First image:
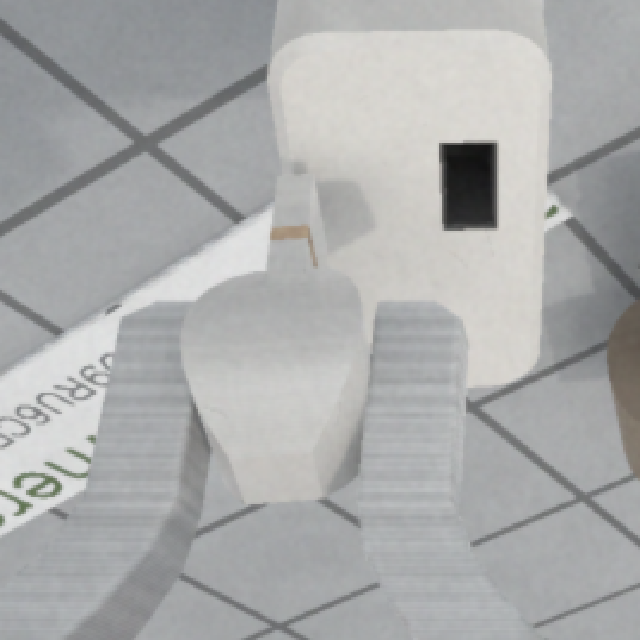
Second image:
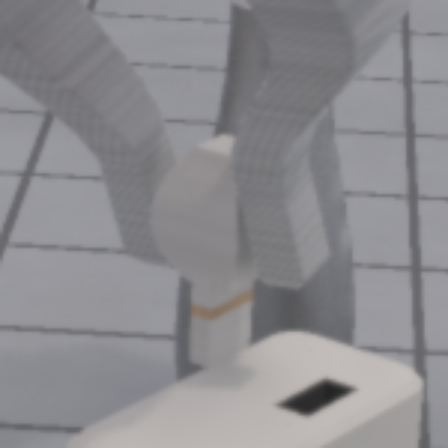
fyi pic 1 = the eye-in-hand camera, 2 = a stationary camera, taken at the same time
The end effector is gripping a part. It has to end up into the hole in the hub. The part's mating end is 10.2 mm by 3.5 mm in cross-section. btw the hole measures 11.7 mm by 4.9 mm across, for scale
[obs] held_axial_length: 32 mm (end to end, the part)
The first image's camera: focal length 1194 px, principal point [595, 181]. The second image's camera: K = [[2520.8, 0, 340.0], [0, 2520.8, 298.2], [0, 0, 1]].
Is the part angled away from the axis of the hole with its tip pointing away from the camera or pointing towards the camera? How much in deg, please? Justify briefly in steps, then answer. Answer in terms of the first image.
If it were straight, the part would be seen about 45° from end-on
It's seen about 45° from end-on
Its rear end leans 45 - 45 = 0°
Answer: 0°
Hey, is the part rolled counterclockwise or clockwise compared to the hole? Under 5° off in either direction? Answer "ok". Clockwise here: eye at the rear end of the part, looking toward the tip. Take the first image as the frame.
ok
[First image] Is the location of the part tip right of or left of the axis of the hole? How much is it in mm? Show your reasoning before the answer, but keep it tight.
Tip at [303, 209], hole at [469, 187]
Gap along the axis ≈ 1.7 mm
Pushed straight in, it lands at [304, 197]
Its miss has a component of 164.6 px left
Scale that way ≈ 9.81 px/mm
Offset = 164.6 / 9.81 = 16.8 mm
Answer: left, 16.8 mm
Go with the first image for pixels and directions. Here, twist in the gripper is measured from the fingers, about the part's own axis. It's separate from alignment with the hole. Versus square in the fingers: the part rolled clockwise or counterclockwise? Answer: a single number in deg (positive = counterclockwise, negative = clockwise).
-1
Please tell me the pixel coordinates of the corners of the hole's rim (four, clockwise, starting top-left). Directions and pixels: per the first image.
[444, 146], [493, 144], [493, 226], [447, 227]
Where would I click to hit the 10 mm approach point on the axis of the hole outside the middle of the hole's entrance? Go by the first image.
[472, 257]
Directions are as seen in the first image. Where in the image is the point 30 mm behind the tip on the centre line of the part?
[279, 459]
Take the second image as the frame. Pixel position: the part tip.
[219, 354]
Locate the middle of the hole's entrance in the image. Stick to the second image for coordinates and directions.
[316, 397]
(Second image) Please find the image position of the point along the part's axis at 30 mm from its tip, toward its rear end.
[228, 158]
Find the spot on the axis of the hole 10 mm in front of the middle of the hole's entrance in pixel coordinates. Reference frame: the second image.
[320, 332]
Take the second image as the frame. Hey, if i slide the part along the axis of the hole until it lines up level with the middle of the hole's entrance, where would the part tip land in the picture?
[219, 365]
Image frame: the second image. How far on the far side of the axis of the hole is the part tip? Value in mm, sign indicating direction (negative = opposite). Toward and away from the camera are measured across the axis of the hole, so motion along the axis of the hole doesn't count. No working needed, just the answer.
9.2
